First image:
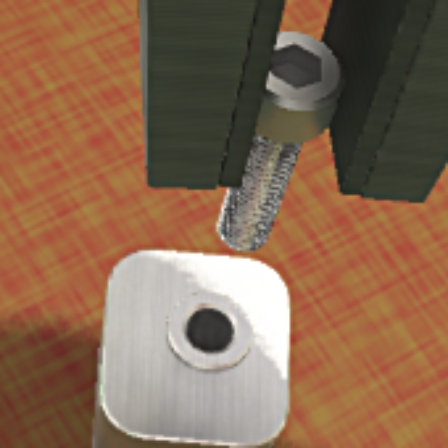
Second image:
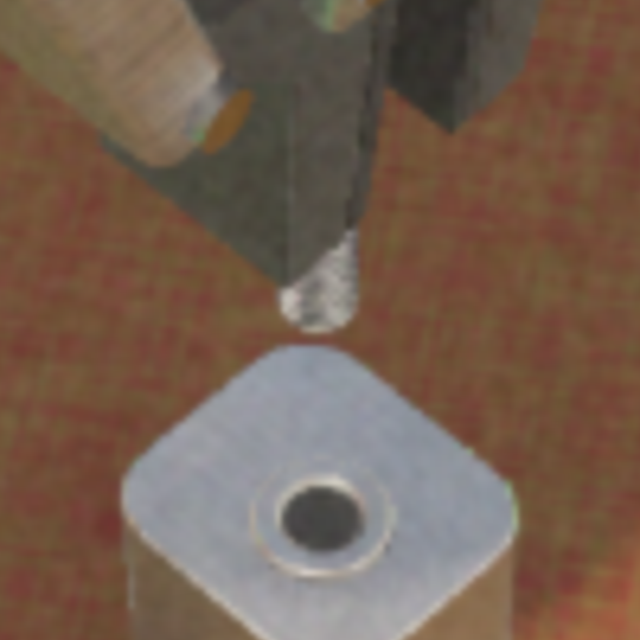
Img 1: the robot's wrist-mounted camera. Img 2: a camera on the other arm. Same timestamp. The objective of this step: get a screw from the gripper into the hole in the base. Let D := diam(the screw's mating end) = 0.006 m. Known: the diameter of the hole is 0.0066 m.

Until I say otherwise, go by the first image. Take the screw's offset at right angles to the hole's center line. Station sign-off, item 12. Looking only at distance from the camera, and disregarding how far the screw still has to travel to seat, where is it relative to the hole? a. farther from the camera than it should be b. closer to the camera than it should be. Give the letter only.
b
